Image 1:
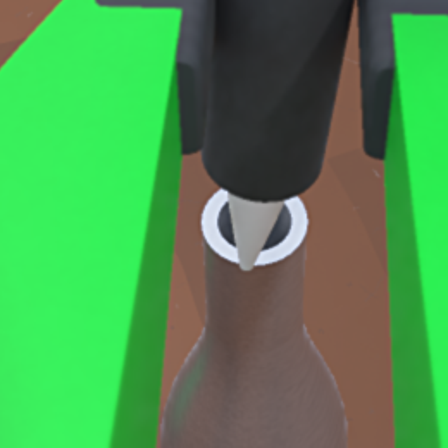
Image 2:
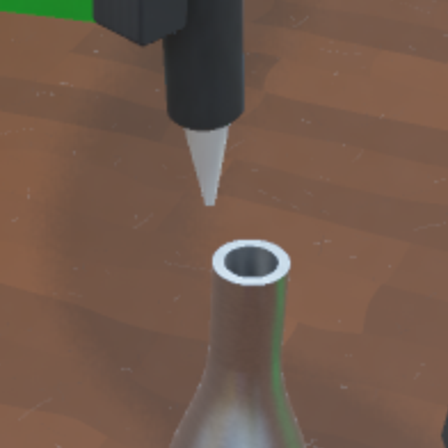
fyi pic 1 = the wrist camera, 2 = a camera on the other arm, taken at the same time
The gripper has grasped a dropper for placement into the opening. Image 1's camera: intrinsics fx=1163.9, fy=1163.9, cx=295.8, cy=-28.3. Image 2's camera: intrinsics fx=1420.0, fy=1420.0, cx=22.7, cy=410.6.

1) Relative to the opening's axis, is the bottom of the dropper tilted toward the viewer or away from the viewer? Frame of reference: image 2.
Away
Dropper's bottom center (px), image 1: (246, 264)
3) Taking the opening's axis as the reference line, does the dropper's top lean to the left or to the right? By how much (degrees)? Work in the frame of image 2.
4° left
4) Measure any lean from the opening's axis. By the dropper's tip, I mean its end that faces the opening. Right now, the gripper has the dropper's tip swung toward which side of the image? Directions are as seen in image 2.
Right
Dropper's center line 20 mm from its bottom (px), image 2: (205, 107)
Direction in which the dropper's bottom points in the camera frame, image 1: [-0.11, 0.75, 0.65]
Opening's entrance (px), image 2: (251, 261)
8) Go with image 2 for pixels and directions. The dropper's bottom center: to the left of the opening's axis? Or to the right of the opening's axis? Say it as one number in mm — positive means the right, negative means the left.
-7.8
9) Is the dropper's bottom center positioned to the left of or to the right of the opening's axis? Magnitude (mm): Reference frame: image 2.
7.8 mm left
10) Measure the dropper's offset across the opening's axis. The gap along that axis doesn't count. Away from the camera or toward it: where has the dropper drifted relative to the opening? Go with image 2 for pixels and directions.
Away from it
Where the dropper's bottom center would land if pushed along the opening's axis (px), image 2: (208, 233)
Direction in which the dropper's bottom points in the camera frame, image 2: [0.13, 0.70, 0.70]
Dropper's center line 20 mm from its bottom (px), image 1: (262, 153)
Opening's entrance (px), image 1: (254, 220)
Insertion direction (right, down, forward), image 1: [-0.02, 0.76, 0.65]
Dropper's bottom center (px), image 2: (209, 203)
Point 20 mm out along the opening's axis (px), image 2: (257, 164)
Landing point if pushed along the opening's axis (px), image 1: (246, 296)
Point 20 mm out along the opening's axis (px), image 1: (254, 114)
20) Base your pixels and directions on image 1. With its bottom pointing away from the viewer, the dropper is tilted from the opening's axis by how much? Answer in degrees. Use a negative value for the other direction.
1
